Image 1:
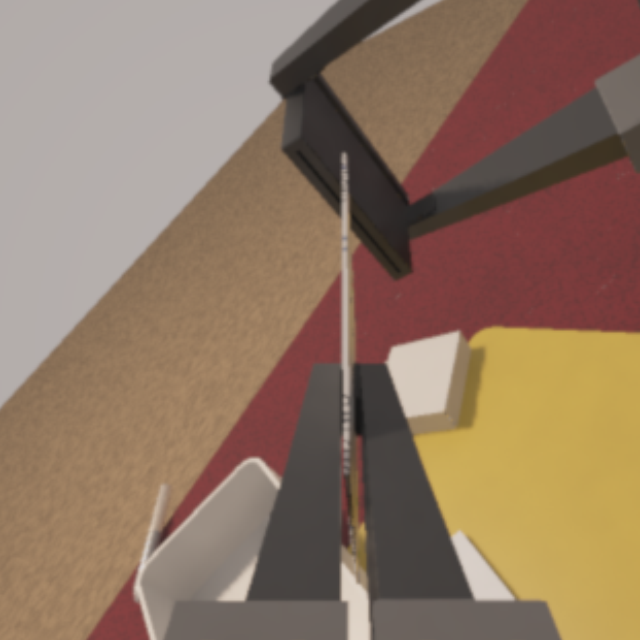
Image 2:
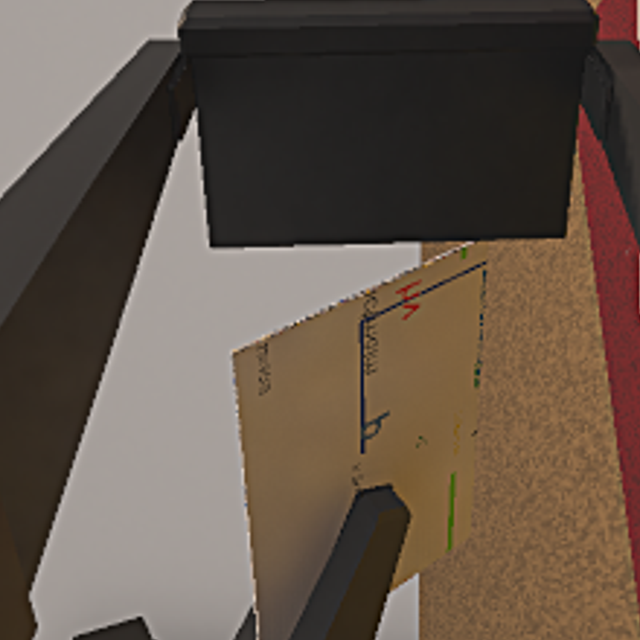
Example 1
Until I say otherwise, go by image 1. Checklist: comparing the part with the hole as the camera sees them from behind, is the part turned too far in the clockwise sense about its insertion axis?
Yes
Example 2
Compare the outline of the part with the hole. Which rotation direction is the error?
Clockwise
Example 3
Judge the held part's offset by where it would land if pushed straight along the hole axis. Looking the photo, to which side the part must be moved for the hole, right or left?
Right
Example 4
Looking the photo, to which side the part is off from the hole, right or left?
Left
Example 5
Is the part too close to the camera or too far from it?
Too close
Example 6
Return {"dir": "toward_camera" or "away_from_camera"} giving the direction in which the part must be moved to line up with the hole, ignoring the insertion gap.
{"dir": "away_from_camera"}
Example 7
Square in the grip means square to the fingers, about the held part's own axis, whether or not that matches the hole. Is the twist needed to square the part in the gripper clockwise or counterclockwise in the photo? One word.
clockwise
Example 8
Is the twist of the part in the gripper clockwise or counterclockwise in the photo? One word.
counterclockwise
